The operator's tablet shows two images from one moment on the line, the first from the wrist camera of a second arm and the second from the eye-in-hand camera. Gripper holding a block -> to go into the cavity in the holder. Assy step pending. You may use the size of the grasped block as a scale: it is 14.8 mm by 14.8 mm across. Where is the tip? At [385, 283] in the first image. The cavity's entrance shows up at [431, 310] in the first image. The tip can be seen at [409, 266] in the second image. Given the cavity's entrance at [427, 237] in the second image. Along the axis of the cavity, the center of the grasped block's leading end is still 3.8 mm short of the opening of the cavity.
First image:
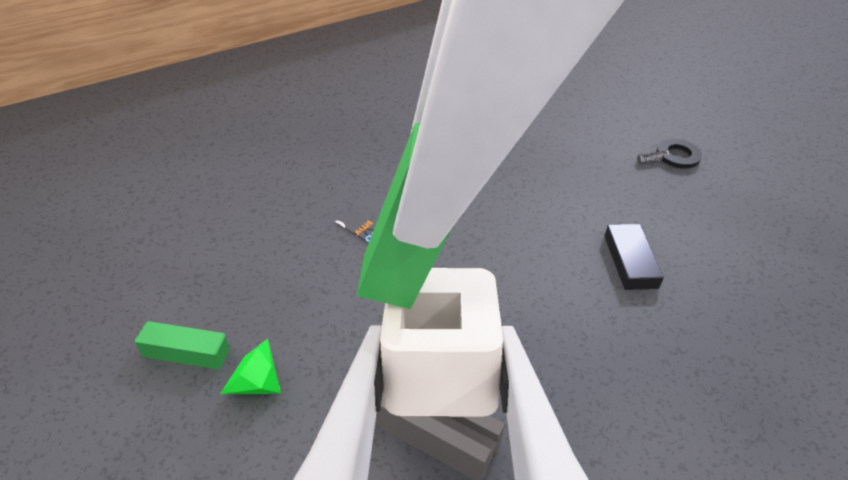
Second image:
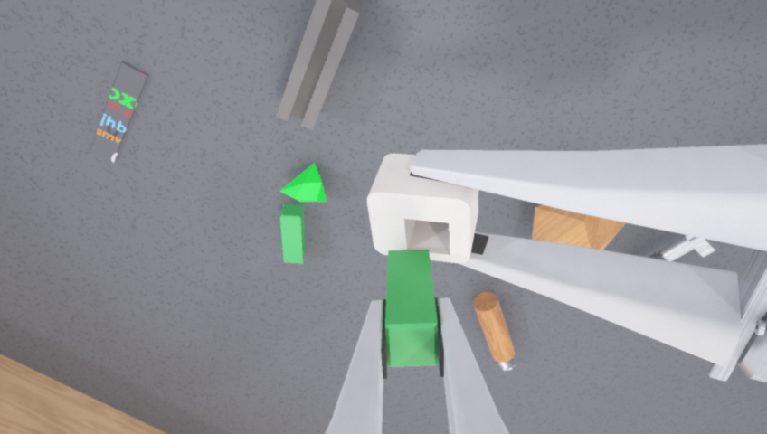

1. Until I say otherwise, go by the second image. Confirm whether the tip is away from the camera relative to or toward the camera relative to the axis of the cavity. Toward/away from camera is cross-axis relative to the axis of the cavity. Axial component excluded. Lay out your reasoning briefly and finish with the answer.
The second image: tip at [409, 266], cavity at [427, 237]
The first image: tip at [385, 283], cavity at [431, 310]
Let g be the gap along the axis, d the offset away from the second image's camera, and s the offset to the right in the second image
s ≈ -3.4 mm
In the second image it looks 12.4 mm out along the axis: 0.72 g + 0.69 d + 0.01 s = 12.4
In the first image it looks -12.5 mm across the axis (right is positive): -0.96 d - 0.26 s = -12.5
Solving: g = 3.9 mm, d = 13.9 mm
Answer: away

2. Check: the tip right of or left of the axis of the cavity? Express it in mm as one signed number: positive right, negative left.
-3.4

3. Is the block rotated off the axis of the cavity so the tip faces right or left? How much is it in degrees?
left, 9°

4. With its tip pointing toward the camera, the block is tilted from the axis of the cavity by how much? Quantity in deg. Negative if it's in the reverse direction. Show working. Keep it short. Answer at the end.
If it were straight, the block would be seen about 50° from end-on
It's seen about 28° from end-on
Its back end leans 50 - 28 = 22° toward the camera, so its tip points away from the camera
Answer: -22
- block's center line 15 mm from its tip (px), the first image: [401, 248]
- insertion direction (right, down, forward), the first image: [0.01, 0.86, 0.51]
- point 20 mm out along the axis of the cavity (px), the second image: [415, 279]
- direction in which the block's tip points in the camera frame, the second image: [0.01, -0.38, 0.92]
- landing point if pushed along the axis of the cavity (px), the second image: [411, 259]
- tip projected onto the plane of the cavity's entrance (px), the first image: [386, 294]
